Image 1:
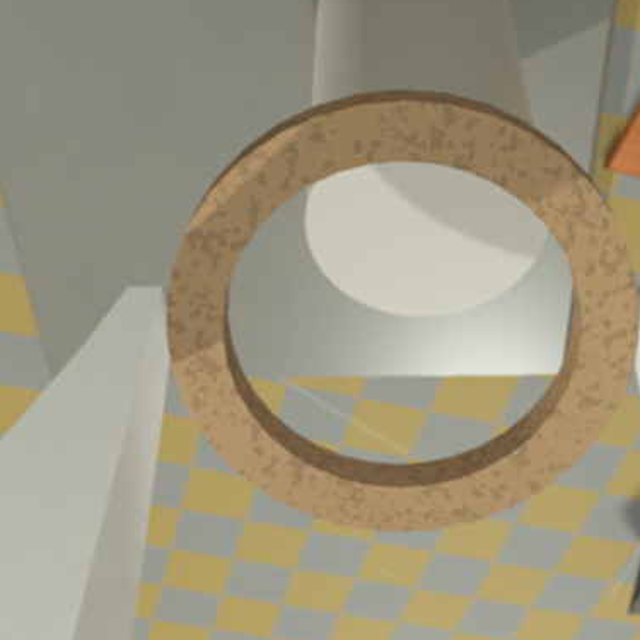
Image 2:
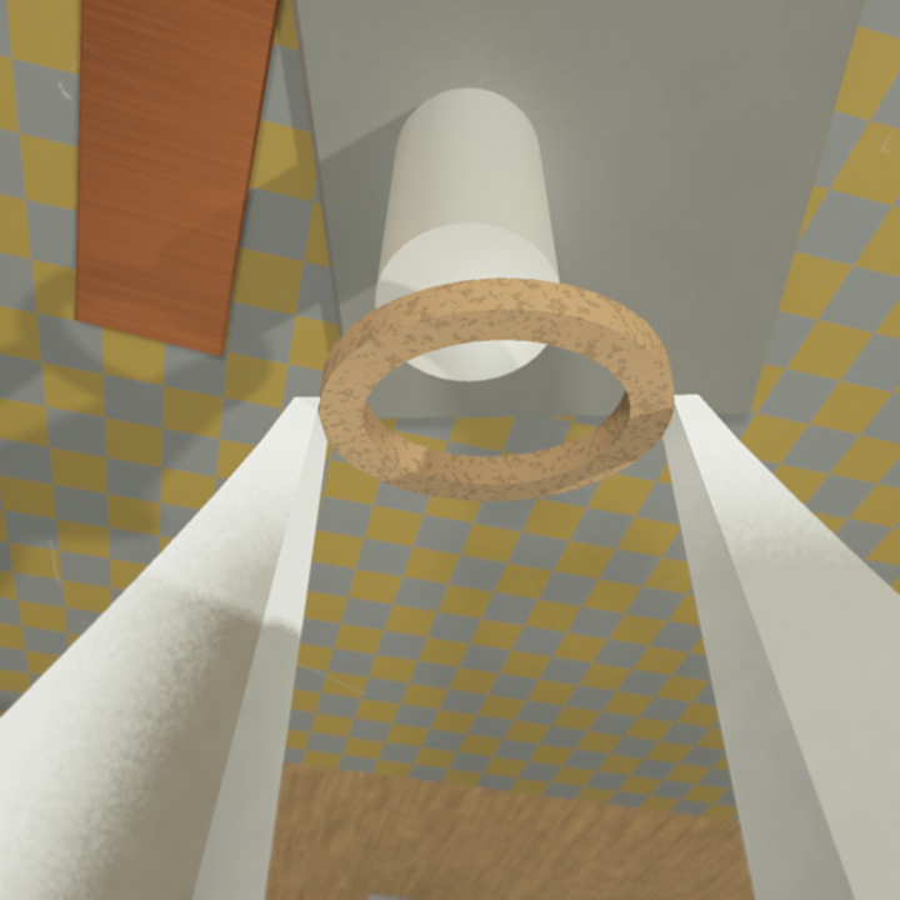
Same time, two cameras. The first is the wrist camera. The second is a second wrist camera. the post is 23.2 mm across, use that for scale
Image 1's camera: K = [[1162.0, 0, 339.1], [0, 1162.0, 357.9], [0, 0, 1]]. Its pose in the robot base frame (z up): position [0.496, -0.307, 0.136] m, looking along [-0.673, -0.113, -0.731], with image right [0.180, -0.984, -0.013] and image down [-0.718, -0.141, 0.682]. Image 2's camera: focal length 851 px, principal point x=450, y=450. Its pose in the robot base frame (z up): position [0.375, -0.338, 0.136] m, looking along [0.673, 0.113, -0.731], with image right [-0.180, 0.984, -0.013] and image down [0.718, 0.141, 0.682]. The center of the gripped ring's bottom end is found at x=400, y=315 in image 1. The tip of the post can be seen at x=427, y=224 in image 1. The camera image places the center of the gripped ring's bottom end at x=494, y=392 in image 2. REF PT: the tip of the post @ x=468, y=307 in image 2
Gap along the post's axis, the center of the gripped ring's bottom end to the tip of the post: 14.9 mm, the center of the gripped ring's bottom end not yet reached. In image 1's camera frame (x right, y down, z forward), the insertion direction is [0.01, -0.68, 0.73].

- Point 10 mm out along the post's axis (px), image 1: x=431, y=291
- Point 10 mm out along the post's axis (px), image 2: x=468, y=356
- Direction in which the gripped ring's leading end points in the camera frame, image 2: [0.00, -0.86, 0.50]
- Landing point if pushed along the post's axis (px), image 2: x=491, y=317
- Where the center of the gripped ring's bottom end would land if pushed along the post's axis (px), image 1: x=396, y=212

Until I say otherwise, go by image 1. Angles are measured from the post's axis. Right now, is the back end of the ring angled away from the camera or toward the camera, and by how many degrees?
Toward the camera, 17 degrees

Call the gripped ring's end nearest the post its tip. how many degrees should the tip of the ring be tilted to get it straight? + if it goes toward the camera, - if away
+17°

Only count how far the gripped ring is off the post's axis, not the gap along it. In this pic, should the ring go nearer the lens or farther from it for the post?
Farther

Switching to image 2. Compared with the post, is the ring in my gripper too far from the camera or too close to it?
It's too far from the camera.

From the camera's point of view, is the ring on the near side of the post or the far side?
The far side.

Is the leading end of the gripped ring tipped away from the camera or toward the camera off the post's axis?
Toward
